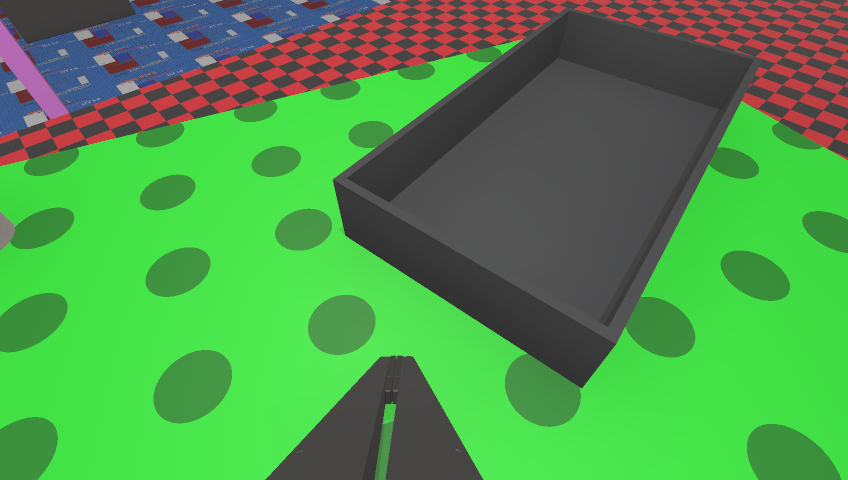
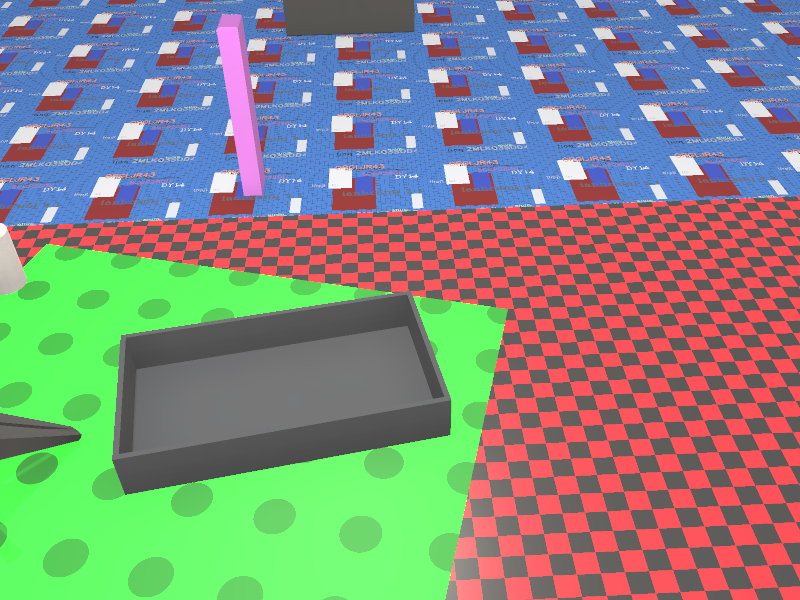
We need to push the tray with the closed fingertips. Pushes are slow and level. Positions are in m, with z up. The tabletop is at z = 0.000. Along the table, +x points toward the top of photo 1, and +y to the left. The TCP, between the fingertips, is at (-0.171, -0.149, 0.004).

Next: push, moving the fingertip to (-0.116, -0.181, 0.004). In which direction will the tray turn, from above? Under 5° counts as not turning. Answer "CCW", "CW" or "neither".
neither

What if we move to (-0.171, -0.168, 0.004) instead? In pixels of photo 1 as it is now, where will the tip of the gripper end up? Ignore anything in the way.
(448, 361)

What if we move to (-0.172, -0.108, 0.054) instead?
(234, 290)
